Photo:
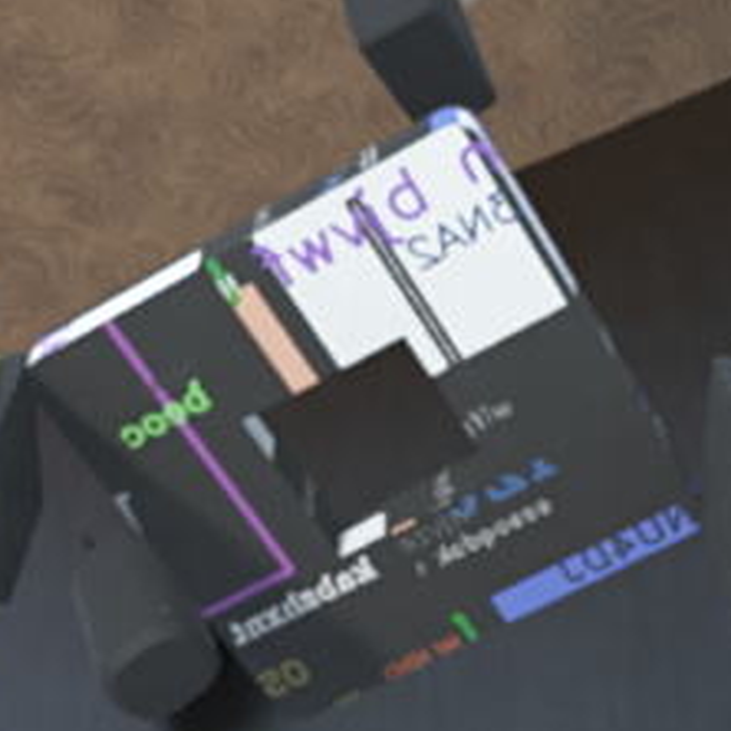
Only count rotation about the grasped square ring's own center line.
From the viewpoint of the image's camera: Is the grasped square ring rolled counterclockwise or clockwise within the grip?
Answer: counterclockwise
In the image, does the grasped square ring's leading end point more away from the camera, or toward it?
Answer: away
